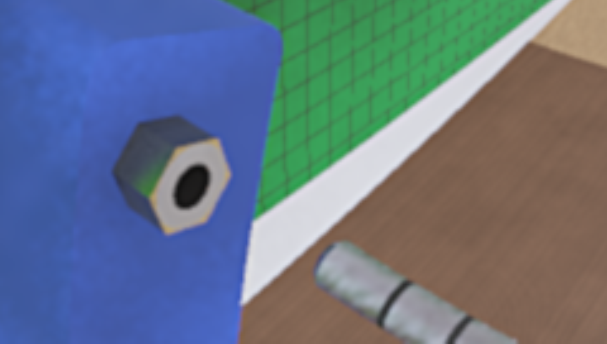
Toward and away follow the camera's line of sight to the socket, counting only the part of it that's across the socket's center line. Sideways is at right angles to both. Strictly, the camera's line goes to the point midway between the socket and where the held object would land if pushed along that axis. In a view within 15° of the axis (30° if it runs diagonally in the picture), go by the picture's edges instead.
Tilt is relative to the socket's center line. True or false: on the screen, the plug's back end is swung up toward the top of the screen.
False
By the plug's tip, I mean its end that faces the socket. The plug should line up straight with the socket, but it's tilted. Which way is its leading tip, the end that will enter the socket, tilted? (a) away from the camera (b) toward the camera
b
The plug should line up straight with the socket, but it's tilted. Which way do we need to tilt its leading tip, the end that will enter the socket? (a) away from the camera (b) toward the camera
a
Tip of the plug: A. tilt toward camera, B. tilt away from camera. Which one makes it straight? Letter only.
B
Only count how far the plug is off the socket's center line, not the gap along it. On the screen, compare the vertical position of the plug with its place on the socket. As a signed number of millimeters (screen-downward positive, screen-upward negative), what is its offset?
-0.8 mm
